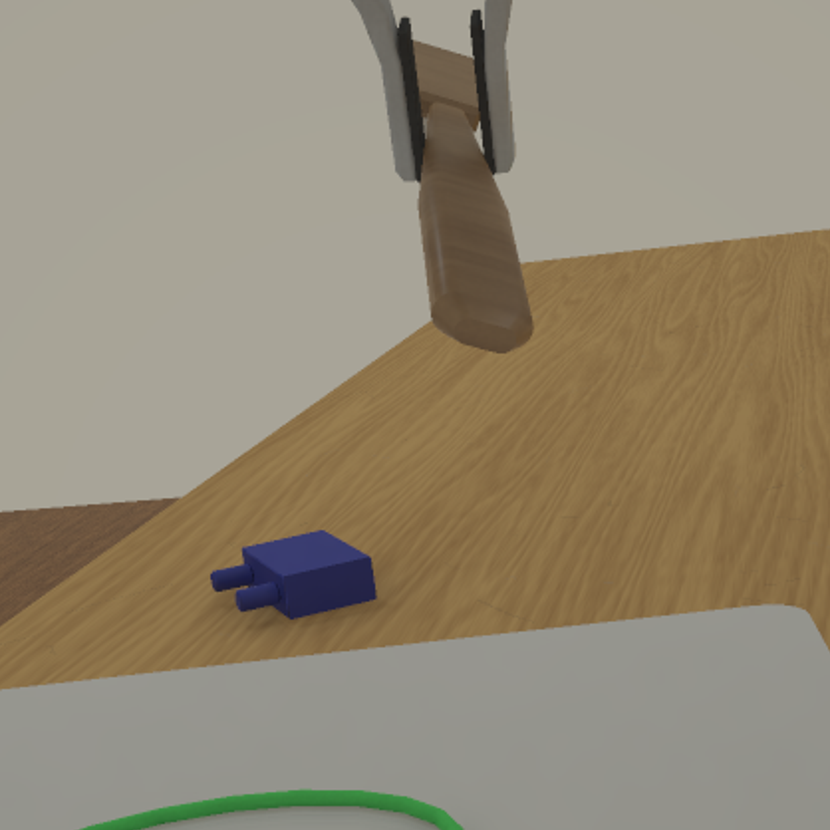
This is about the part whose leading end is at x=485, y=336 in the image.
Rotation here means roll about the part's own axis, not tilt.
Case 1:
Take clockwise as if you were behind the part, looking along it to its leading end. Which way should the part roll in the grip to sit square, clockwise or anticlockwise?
clockwise
